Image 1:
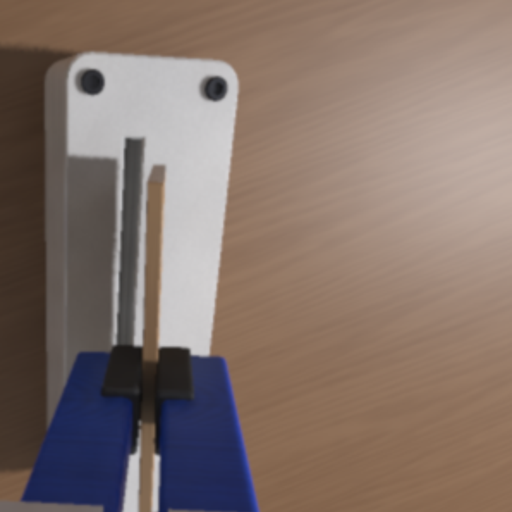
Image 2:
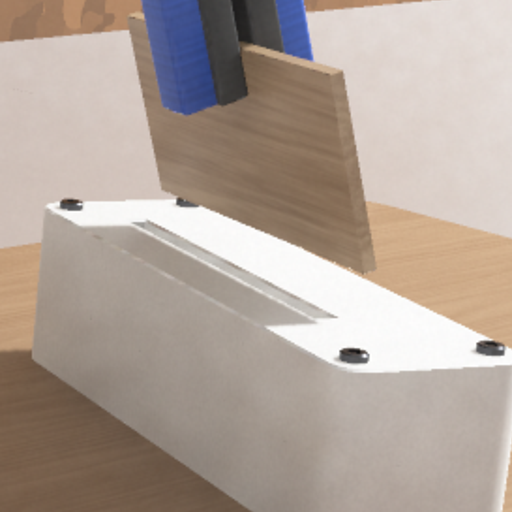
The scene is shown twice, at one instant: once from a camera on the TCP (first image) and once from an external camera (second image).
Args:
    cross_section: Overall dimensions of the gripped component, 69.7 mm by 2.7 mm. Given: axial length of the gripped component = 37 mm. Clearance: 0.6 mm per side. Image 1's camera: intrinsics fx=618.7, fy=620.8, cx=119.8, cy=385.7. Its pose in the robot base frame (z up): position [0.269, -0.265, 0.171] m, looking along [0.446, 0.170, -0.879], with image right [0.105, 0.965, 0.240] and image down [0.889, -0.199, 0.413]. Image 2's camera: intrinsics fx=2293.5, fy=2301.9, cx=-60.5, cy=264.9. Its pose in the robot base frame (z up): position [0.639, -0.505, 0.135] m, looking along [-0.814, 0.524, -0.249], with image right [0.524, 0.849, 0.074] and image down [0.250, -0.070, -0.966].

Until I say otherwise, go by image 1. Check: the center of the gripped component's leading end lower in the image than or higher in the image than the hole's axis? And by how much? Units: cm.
Lower, 0.4 cm

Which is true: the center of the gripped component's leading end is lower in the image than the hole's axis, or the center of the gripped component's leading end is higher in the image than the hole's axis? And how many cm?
Lower, 0.4 cm

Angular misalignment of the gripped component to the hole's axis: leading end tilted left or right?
Right

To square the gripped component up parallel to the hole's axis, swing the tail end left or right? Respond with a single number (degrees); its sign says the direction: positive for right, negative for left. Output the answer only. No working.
18

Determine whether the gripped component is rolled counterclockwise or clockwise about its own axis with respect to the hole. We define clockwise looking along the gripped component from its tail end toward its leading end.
Counterclockwise

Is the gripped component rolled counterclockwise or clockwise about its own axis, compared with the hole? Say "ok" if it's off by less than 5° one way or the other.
ok

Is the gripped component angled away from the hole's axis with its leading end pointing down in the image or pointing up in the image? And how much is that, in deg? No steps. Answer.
Down, 1°

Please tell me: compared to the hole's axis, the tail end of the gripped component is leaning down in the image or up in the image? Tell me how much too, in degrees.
Up, 1°
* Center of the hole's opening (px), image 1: (126, 298)
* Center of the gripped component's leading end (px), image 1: (154, 323)
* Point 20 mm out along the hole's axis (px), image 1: (149, 325)
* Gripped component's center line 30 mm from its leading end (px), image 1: (150, 373)
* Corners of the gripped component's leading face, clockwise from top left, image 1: (153, 166), (165, 166), (155, 453), (144, 453)
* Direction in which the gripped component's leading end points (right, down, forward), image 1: [0.08, -0.40, 0.91]
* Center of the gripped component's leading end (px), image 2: (261, 227)
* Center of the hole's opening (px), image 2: (224, 265)
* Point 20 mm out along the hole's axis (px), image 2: (235, 160)
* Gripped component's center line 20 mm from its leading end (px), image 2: (242, 127)
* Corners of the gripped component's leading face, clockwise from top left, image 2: (162, 191), (174, 186), (375, 269), (363, 275)
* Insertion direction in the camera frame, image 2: [-0.07, 0.97, 0.25]
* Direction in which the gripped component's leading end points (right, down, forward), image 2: [0.22, 0.91, 0.35]
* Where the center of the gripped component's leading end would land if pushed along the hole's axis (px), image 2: (257, 269)
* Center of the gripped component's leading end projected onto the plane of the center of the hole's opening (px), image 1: (144, 312)

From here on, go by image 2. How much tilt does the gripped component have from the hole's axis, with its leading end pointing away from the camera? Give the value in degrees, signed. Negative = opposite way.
9

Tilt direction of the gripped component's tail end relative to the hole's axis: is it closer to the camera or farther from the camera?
Closer
